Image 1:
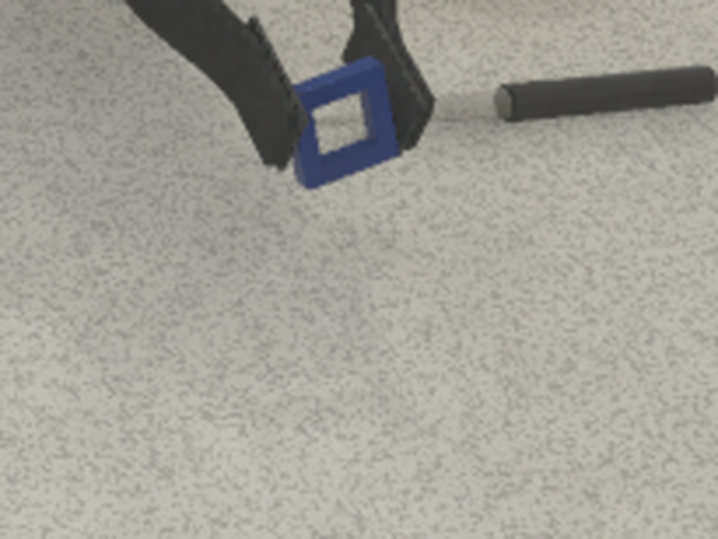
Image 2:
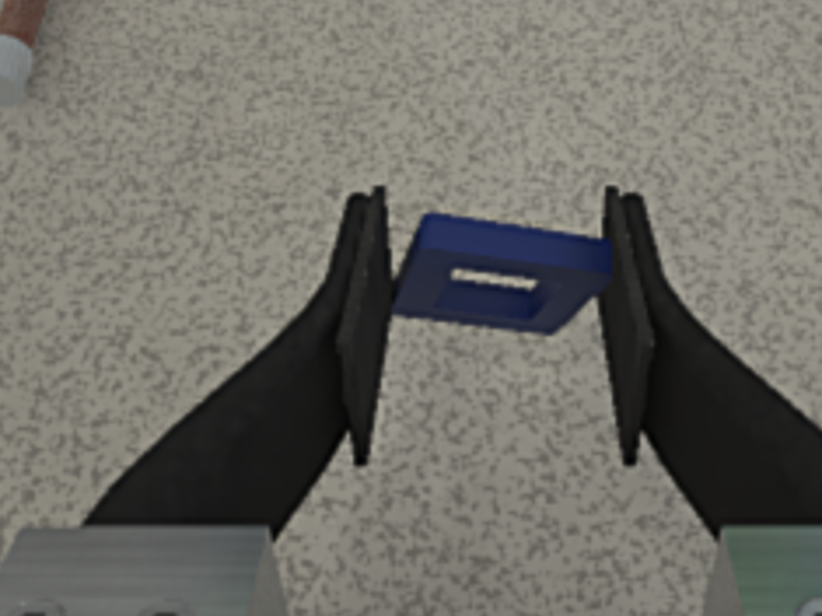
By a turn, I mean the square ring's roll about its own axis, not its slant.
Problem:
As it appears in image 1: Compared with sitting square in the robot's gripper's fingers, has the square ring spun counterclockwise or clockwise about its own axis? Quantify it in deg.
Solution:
counterclockwise, 15°
